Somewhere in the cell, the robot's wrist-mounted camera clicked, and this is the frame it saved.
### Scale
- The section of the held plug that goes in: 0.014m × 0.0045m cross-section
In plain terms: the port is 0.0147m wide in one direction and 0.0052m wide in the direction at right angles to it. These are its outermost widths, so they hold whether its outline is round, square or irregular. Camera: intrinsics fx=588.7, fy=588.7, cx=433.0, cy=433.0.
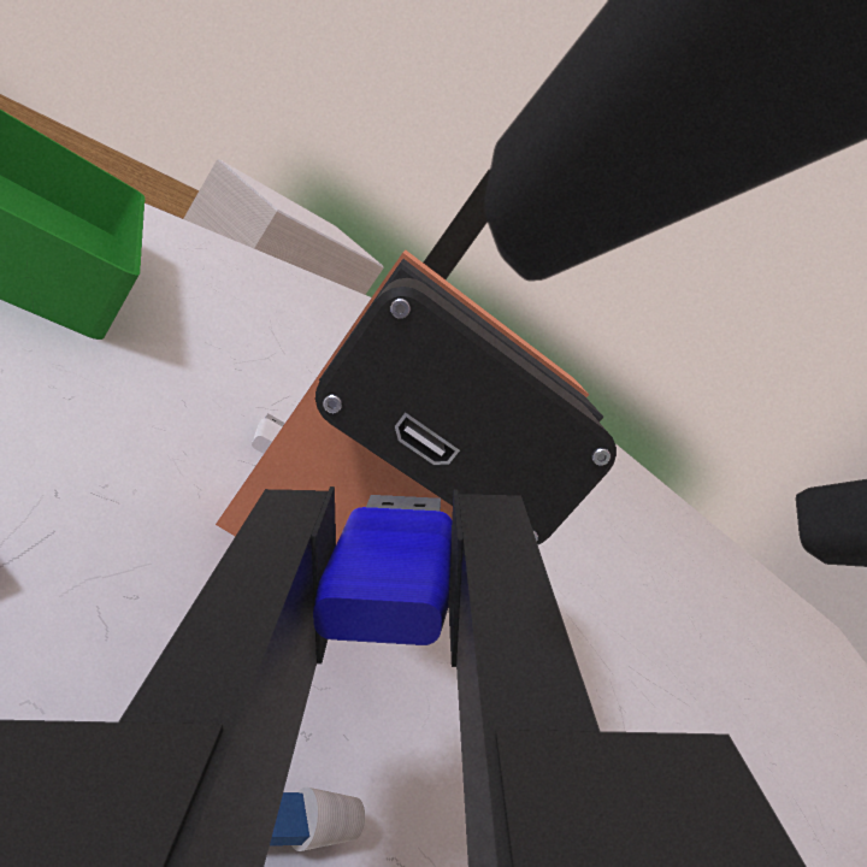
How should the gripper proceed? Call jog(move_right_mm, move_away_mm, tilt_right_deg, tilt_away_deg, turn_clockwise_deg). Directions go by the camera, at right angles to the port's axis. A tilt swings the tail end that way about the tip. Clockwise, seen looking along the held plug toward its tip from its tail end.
jog(3.3, -4.1, 4, 2, 35)
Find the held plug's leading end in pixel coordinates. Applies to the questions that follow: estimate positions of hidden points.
(405,506)
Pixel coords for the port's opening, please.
(424,442)
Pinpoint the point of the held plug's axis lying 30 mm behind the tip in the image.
(385,586)
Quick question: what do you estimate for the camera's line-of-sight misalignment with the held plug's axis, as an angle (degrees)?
24°
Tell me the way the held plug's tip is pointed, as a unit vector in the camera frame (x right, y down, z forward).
[0.06, -0.29, 0.96]
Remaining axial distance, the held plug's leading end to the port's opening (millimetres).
26.7 mm
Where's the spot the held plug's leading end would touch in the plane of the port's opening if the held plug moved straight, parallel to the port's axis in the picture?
(409,457)
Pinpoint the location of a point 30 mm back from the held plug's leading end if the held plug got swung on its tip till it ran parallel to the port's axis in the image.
(398,594)
